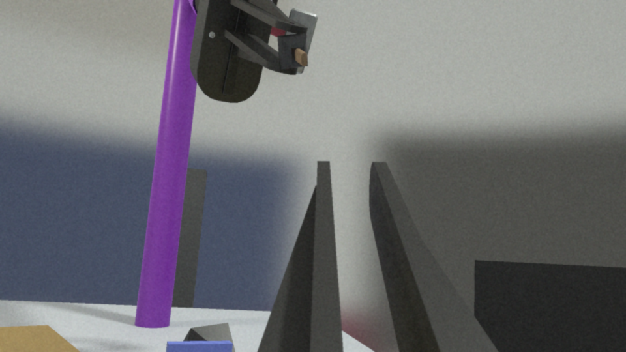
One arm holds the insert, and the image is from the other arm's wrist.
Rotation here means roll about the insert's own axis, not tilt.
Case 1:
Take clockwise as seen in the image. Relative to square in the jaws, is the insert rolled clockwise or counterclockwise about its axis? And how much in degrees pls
18° counterclockwise
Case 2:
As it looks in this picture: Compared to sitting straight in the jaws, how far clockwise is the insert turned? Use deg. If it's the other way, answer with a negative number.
-18
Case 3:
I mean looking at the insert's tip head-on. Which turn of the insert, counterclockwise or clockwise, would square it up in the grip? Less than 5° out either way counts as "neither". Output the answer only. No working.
clockwise
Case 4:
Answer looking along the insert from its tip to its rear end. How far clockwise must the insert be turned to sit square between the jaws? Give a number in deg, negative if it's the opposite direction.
+18
